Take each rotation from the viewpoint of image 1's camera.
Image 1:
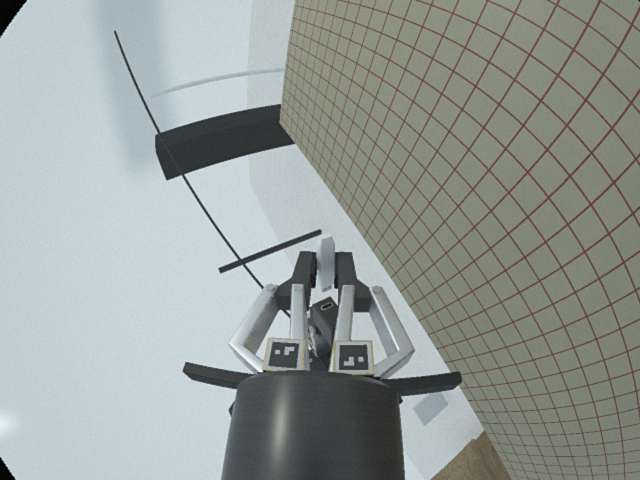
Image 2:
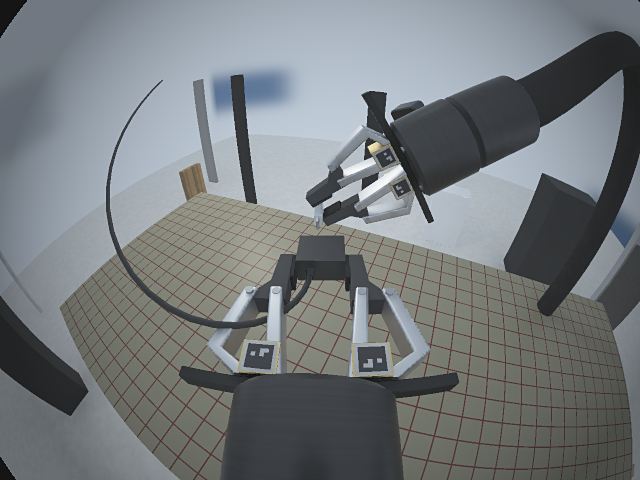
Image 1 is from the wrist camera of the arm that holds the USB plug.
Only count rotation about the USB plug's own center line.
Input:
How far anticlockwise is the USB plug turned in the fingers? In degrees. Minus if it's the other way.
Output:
31
